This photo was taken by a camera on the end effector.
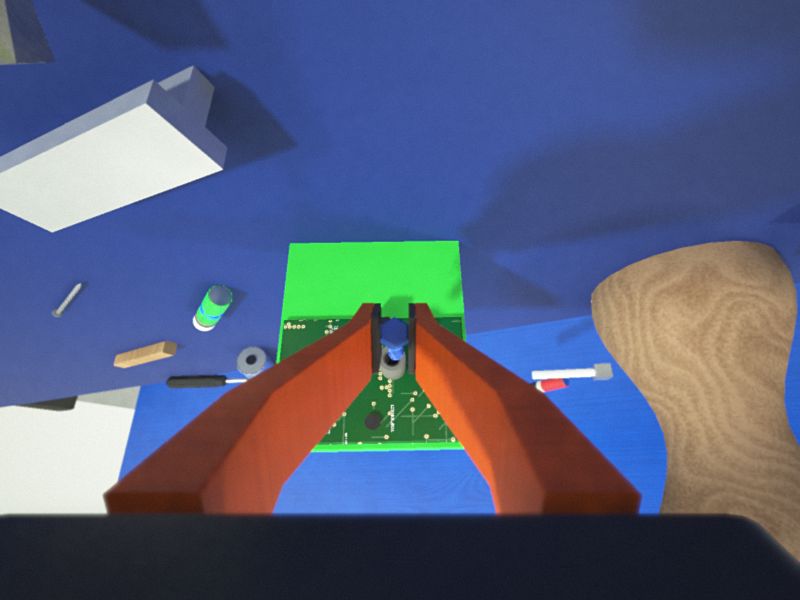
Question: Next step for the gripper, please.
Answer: Move the held fastener 1.8 mm left and 0.8 mm away from the camera. Then slide it straight in.
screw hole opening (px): (392, 357)
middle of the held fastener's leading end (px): (396, 353)
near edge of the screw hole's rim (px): (392, 365)
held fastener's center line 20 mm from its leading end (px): (394, 335)
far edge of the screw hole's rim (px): (391, 350)
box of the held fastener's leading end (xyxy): [388, 346, 403, 360]
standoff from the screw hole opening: 8.1 mm
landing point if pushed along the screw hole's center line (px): (396, 358)
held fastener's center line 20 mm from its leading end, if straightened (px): (394, 335)
